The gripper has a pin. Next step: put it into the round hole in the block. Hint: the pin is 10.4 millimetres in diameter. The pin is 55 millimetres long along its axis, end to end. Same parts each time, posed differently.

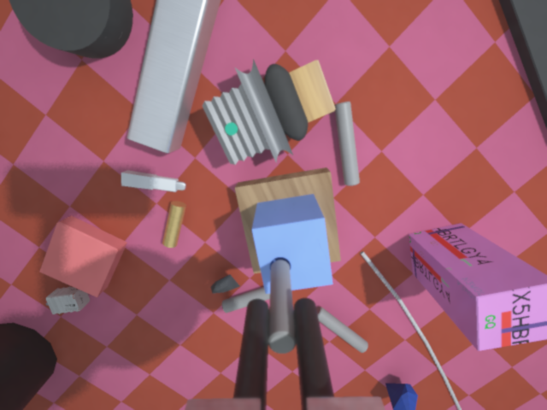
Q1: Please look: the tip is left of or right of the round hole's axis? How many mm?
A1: 0.0 mm
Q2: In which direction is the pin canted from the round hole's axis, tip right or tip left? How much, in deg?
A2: 0 degrees
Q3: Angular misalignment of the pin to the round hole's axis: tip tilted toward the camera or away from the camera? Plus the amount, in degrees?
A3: 0 degrees

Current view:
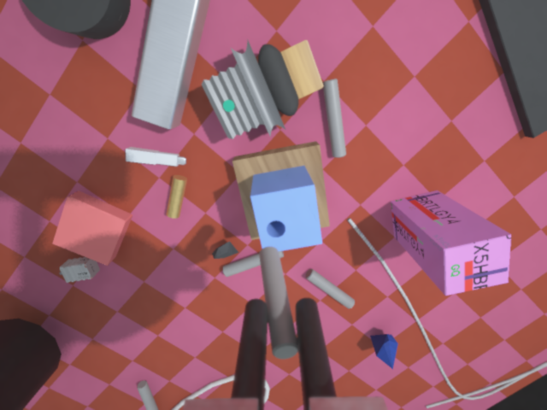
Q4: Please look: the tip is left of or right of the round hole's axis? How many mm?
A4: Left, 4.9 mm
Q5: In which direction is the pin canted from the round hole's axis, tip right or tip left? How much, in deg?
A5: Left, 6 degrees
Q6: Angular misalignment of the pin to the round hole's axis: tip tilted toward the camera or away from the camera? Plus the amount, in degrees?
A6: Toward, 12 degrees

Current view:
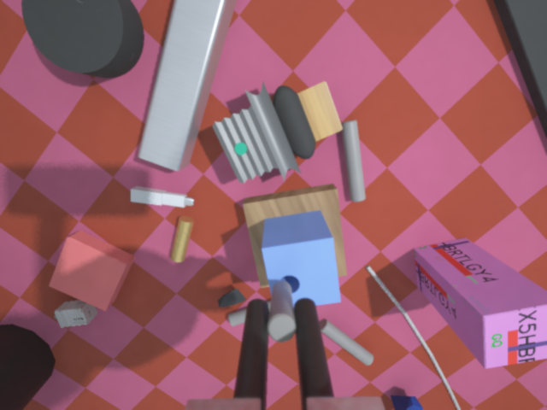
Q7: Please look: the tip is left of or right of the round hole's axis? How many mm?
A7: Left, 4.2 mm
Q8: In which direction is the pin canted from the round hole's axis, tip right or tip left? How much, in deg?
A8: 0 degrees
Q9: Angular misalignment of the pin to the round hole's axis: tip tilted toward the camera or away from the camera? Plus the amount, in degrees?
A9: Away, 19 degrees

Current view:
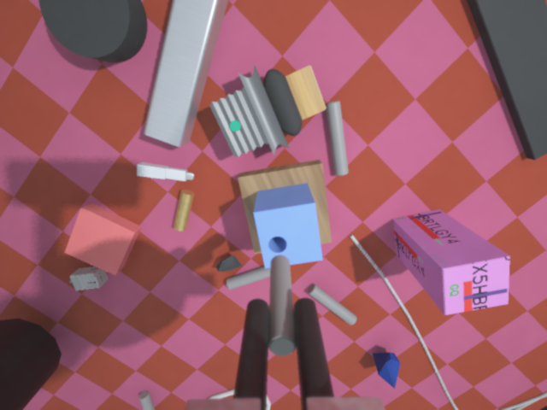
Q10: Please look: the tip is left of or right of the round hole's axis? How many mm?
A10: Right, 1.2 mm
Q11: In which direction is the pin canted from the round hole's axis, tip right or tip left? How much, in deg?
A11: 0 degrees
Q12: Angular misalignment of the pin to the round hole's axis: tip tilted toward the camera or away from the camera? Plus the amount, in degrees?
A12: Toward, 4 degrees

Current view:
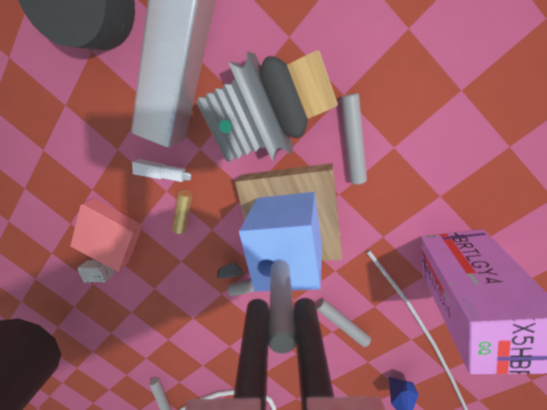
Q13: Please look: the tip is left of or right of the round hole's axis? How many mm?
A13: Right, 6.7 mm
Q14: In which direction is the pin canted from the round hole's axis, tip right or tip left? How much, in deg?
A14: Left, 7 degrees
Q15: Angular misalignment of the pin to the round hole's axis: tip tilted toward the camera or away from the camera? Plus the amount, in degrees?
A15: Away, 8 degrees

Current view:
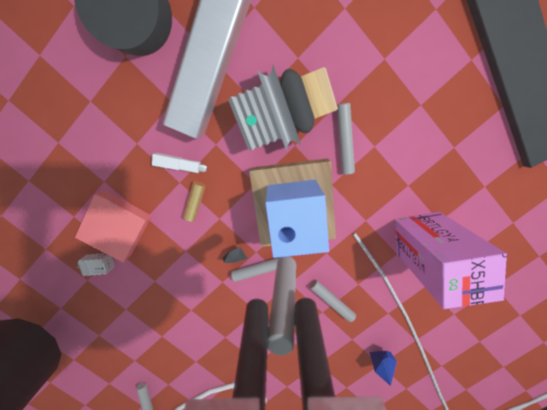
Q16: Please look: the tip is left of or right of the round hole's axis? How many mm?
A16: Left, 1.6 mm
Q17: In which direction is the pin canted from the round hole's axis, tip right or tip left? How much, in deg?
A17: Right, 5 degrees
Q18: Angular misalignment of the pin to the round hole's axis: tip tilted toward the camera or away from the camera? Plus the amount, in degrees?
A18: Toward, 4 degrees

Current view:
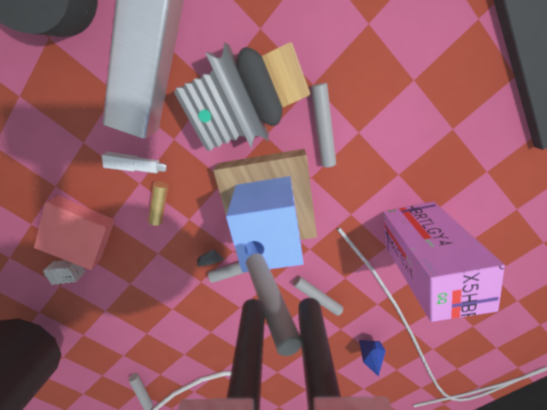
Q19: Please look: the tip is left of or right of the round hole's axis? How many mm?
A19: Right, 1.0 mm
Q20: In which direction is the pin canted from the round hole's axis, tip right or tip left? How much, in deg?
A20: Left, 17 degrees

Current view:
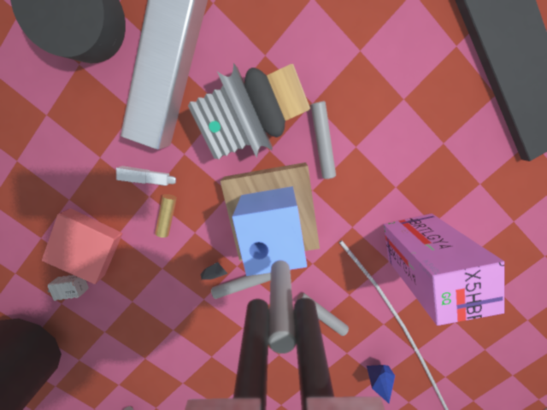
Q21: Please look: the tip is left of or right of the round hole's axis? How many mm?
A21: Right, 12.8 mm
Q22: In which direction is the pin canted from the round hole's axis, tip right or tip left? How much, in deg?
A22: 0 degrees
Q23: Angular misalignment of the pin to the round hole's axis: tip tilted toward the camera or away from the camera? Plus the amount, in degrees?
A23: 0 degrees
